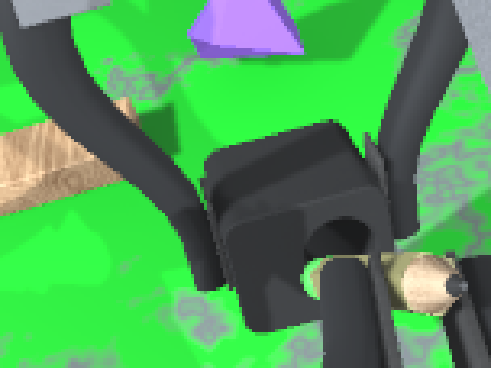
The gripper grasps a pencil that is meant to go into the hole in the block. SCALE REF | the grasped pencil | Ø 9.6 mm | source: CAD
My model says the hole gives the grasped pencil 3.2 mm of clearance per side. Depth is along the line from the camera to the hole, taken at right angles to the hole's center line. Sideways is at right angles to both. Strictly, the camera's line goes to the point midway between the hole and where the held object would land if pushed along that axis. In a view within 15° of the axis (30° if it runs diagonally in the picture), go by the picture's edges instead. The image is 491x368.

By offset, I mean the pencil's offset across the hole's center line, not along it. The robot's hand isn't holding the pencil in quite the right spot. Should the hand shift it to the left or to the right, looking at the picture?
It should shift it to the right.
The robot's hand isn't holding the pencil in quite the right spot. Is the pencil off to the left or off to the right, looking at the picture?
It's off to the left.
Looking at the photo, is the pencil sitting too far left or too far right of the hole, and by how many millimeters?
Too far left, 7 mm
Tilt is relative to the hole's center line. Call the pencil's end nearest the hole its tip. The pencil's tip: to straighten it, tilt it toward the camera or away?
Toward, by 33°.
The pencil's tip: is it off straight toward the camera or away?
Away, by 33°.
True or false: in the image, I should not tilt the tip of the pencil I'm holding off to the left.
True
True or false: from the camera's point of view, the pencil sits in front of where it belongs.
False
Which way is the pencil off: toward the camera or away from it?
Away from the camera, 3 mm.
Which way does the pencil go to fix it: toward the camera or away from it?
Toward the camera, 3 mm.
